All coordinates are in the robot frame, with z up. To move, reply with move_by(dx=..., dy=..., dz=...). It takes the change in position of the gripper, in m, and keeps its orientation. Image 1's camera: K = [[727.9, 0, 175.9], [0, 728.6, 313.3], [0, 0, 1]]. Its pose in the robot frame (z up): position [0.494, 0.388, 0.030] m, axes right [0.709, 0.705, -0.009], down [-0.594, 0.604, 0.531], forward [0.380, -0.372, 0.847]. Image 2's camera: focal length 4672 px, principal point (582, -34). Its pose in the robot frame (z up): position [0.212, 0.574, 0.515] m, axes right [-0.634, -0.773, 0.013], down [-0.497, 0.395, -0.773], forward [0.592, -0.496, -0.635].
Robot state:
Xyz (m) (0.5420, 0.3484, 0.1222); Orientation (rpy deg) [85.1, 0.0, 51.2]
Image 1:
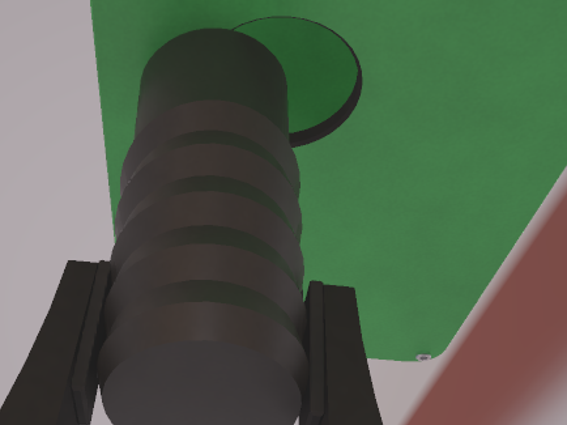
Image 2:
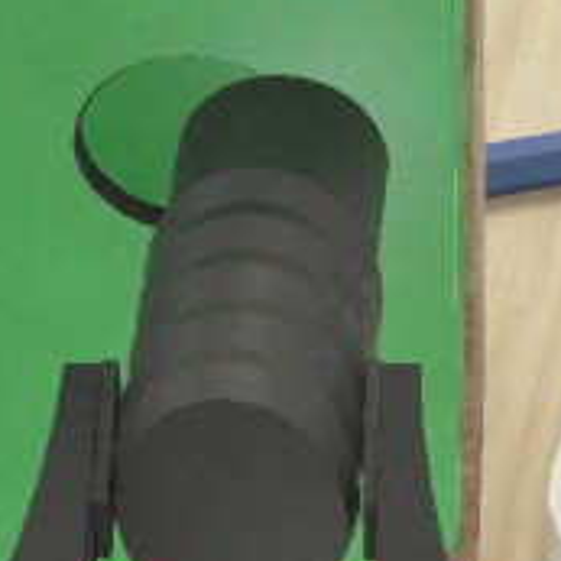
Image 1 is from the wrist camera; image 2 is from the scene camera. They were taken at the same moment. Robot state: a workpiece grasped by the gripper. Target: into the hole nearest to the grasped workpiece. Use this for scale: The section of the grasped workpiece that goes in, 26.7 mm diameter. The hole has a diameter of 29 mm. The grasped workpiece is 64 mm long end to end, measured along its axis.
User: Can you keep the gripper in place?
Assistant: move_by(dx=0.0000, dy=0.0000, dz=0.0000)
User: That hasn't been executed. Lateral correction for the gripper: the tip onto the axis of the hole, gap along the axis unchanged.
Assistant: move_by(dx=0.0075, dy=0.0089, dz=-0.0001)
